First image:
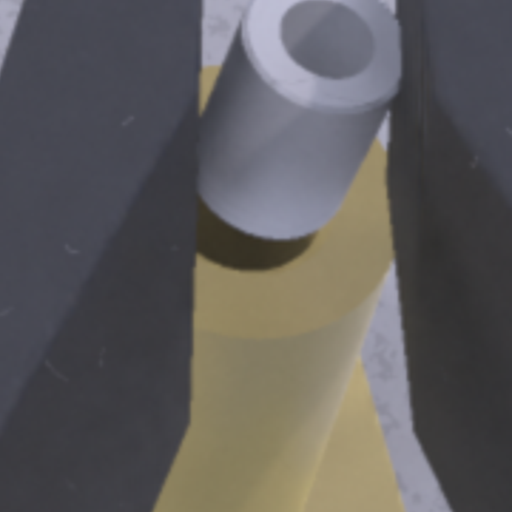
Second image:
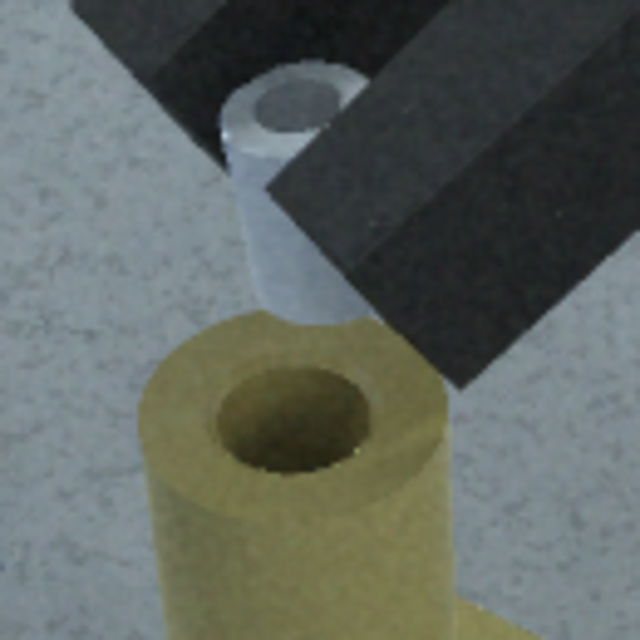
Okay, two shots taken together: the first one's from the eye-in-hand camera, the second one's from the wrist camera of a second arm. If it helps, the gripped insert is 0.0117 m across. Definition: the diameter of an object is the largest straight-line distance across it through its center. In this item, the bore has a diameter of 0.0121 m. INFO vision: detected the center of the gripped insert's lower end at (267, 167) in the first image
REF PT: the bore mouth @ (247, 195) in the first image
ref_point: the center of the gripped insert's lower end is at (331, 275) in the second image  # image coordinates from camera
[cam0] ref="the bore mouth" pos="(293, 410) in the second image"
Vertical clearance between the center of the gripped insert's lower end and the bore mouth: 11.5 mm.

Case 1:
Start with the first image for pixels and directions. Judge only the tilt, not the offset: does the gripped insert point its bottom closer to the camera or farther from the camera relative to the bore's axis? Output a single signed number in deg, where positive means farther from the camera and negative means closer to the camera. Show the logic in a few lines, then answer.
Bottom at (267, 167)
10 mm back along its center line: (304, 88)
If it were straight, that would be at (288, 91)
The difference has a component of 7.5 px farther from the camera
At about 12.05 px/mm, that's 7.5 / 12.05 = 0.6 mm
Its rear end leans asin(0.6 / 10) = 3° that way, so its bottom points closer to the camera
Answer: -3

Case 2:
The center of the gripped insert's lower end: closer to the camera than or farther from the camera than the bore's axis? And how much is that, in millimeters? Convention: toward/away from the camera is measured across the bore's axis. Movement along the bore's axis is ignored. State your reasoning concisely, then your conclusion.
The first image: bottom at (267, 167), bore at (247, 195)
The second image: bottom at (331, 275), bore at (293, 410)
Let g be the gap along the axis, d the offset away from the first image's camera, and s the offset to the right in the first image
s ≈ 0.9 mm
In the first image it looks 2.3 mm out along the axis: 0.53 g + 0.85 d = 2.3
In the second image it looks 10.0 mm out along the axis: 0.72 g - 0.26 d + 0.65 s = 10.0
Solving: g = 11.5 mm, d = -4.4 mm
Answer: Closer, 4.4 mm

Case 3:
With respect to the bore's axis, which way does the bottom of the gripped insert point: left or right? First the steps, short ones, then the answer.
Bottom at (267, 167)
10 mm back along its center line: (304, 88)
If it were straight, that would be at (288, 91)
The difference has a component of 14.8 px right
At about 14.6 px/mm, that's 14.8 / 14.6 = 1.0 mm
Its rear end leans asin(1.0 / 10) = 6° that way, so its bottom points left
Answer: Left

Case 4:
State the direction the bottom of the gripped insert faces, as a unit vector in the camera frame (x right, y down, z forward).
[-0.22, 0.66, 0.72]

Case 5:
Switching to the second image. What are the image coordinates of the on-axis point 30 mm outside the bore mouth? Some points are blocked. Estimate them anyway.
(267, 111)

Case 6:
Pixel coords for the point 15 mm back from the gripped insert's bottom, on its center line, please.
(299, 116)

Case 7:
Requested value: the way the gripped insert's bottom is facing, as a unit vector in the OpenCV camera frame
[0.09, 0.74, 0.67]

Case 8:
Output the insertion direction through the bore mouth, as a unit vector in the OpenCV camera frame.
[-0.01, 0.70, 0.71]

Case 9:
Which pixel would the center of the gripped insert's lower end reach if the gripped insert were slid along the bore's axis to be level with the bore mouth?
(339, 384)

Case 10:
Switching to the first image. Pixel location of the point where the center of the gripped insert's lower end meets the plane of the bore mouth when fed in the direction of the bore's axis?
(246, 247)
